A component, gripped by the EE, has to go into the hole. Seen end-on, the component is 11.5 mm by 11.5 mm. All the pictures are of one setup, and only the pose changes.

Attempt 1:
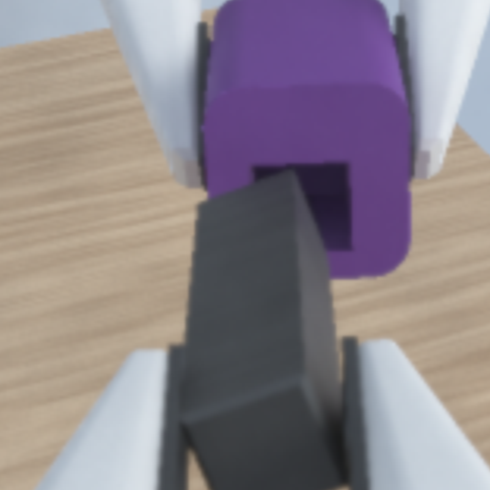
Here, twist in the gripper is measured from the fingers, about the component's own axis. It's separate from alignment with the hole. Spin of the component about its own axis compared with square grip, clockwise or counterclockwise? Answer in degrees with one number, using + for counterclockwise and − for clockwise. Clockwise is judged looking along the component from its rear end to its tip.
18
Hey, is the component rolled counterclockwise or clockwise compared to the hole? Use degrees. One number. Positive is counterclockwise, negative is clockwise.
18
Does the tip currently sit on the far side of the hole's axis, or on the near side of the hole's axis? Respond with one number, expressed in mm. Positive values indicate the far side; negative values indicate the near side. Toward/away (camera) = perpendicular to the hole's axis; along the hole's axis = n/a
-3.1
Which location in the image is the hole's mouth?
(301, 208)
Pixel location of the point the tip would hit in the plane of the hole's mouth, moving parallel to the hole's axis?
(263, 186)
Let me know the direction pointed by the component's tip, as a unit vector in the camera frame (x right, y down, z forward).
[-0.03, -0.24, 0.97]

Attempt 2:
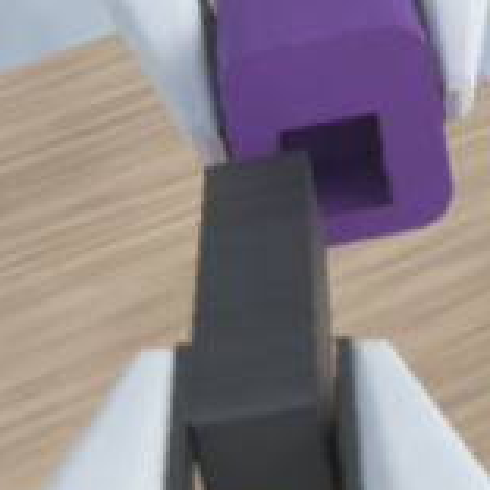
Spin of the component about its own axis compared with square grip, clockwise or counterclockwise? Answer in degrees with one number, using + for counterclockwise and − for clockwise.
9
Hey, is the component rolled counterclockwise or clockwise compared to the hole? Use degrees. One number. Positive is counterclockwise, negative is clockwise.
1
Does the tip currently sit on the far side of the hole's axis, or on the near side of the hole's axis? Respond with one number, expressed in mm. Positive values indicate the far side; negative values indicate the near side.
0.8
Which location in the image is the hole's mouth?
(334, 168)
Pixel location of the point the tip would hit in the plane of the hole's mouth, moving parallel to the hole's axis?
(264, 186)
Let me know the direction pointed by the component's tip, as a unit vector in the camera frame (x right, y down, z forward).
[-0.03, -0.33, 0.94]

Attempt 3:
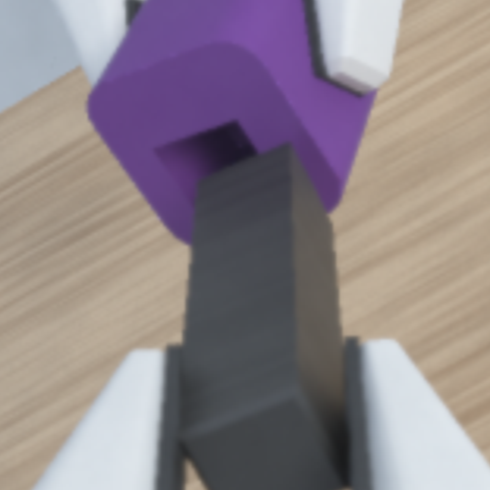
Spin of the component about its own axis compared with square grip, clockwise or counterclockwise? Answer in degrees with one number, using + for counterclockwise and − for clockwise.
23
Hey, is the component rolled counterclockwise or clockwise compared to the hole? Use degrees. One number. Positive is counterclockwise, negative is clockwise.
-5
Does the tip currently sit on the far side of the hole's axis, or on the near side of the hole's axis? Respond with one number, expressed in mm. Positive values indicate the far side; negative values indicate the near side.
-3.1
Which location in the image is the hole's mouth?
(220, 173)
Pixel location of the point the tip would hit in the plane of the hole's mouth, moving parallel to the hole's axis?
(275, 174)
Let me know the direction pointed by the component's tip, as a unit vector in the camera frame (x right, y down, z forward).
[-0.03, -0.33, 0.94]

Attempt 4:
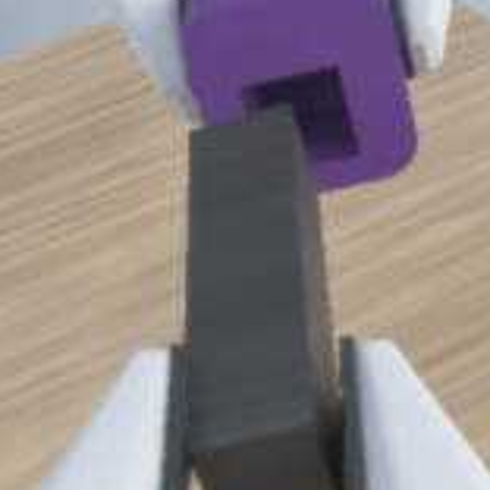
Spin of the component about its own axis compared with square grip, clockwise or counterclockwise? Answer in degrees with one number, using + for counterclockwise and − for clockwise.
14
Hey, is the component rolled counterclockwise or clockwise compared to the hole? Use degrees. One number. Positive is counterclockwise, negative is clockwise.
3
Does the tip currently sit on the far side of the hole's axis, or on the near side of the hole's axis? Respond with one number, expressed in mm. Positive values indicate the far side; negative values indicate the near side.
-1.1
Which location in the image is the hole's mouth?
(300, 121)
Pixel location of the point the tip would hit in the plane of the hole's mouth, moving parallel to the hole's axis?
(254, 114)
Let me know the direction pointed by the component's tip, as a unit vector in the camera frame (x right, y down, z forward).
[-0.06, -0.47, 0.88]

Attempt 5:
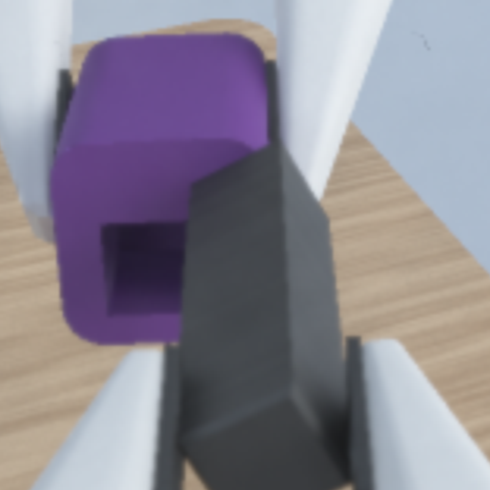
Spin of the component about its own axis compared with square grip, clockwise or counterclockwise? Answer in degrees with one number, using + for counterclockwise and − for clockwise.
26
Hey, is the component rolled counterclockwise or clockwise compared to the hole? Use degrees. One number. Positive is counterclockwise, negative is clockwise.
26
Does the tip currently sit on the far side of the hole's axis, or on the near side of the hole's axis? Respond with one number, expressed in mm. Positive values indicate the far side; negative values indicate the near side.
-10.0
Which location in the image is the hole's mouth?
(156, 268)
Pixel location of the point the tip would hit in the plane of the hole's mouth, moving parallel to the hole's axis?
(260, 197)
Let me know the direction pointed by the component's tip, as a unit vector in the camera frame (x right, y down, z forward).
[-0.04, -0.34, 0.94]

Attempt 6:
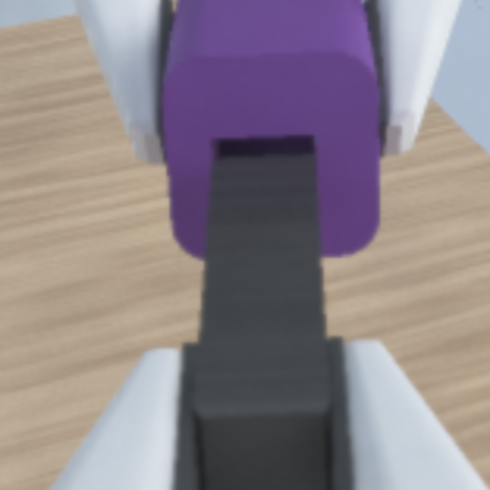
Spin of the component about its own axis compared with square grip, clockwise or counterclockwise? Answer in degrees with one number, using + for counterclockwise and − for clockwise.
0
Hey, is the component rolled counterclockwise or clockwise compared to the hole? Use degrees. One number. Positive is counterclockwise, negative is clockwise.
0
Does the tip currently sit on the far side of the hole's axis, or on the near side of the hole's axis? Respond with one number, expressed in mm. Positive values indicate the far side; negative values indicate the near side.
0.0
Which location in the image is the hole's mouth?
(265, 184)
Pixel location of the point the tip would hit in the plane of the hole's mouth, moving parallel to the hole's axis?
(265, 184)
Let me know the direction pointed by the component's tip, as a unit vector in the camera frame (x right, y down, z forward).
[-0.03, -0.33, 0.94]
